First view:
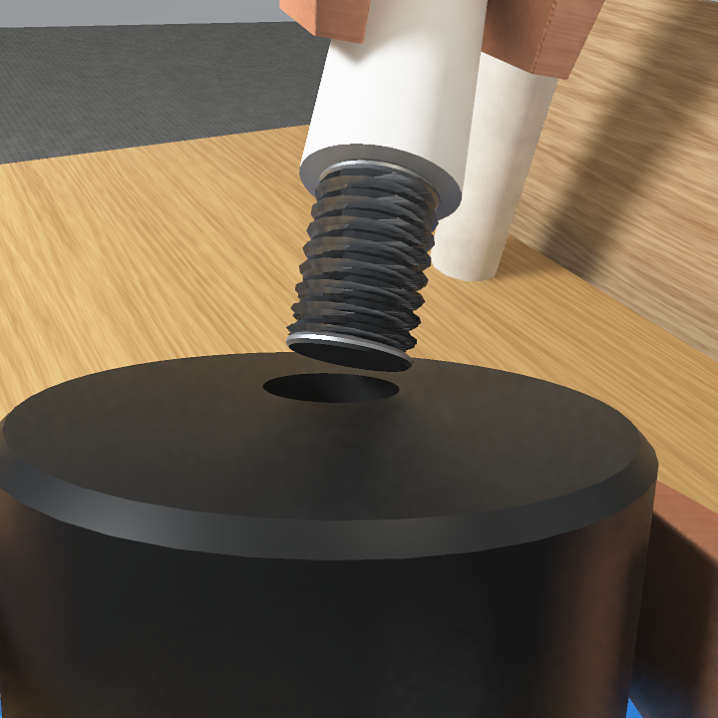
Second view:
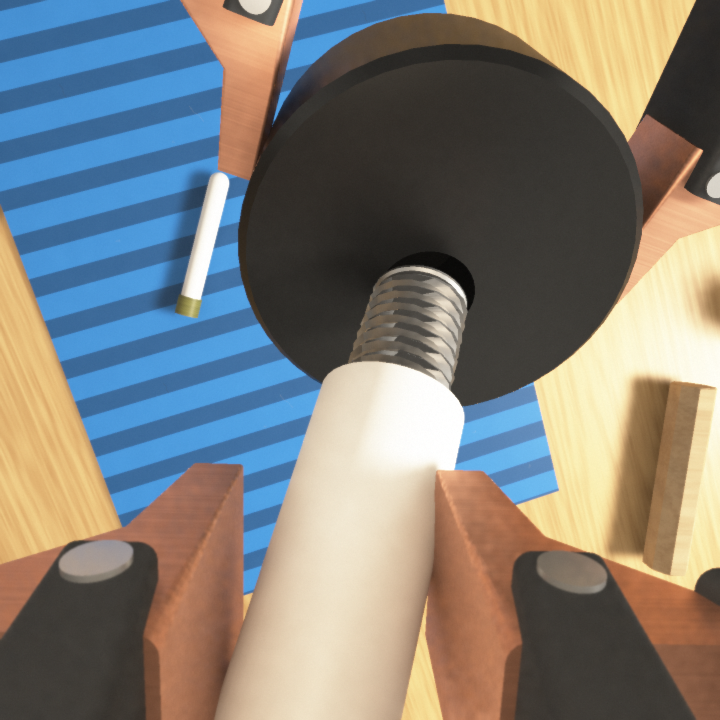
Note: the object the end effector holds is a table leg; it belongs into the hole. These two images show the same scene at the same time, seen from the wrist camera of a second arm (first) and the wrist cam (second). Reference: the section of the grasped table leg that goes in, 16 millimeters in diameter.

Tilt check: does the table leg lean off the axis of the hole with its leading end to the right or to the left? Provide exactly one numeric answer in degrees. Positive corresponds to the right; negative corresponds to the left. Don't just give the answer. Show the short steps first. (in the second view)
Leading end at (420, 298)
50 mm back along its center line: (335, 613)
If it were straight, that would be at (465, 584)
The difference has a component of 143.0 px to the left
At about 9.63 px/mm, that's 143.0 / 9.63 = 14.8 mm
Its tail end leans asin(14.8 / 50) = 17° that way, so its leading end points to the right
Final answer: 17
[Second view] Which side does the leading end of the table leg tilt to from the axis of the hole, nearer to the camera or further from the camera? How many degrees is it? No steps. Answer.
Nearer, 11 deg
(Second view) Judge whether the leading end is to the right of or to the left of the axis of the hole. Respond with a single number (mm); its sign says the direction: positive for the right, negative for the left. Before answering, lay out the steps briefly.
Leading end at (420, 298), hole at (426, 295)
Gap along the axis ≈ 3.7 mm
Pushed straight in, it lands at (418, 286)
Its miss has a component of 6.1 px to the left
Scale that way ≈ 5.91 px/mm
Offset = 6.1 / 5.91 = 1.0 mm
Final answer: -1.0
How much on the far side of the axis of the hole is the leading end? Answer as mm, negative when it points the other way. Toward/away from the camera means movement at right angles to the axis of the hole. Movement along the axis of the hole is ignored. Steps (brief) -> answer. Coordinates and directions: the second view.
The second view: leading end at (420, 298), hole at (426, 295)
The first view: leading end at (348, 358), hole at (331, 386)
Let g be the gap along the axis, d the offset away from the second view's camera, and s the offset to the right in the second view
s ≈ -1.0 mm
In the second view it looks 0.3 mm out along the axis: 0.54 g + 0.84 d + 0.01 s = 0.3
In the first view it looks 3.4 mm out along the axis: 0.98 g + 0.18 d - 0.11 s = 3.4
Solving: g = 3.7 mm, d = -2.0 mm
Final answer: -2.0
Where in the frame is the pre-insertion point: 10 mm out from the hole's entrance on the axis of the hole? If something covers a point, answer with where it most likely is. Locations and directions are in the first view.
(333, 304)
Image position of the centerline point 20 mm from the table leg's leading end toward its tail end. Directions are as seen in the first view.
(377, 203)
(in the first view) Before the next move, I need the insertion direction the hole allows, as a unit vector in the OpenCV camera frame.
[-0.03, 0.99, 0.16]
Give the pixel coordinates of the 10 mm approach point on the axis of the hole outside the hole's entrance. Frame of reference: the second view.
(431, 329)
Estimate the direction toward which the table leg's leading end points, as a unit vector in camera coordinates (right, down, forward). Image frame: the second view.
[0.25, -0.77, 0.58]
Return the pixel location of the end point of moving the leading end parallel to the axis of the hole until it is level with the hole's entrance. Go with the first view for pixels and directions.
(347, 388)
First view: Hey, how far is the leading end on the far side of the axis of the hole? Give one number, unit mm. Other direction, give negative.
-1.1
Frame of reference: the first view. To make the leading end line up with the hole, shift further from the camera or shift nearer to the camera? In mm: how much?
Further, 1.1 mm
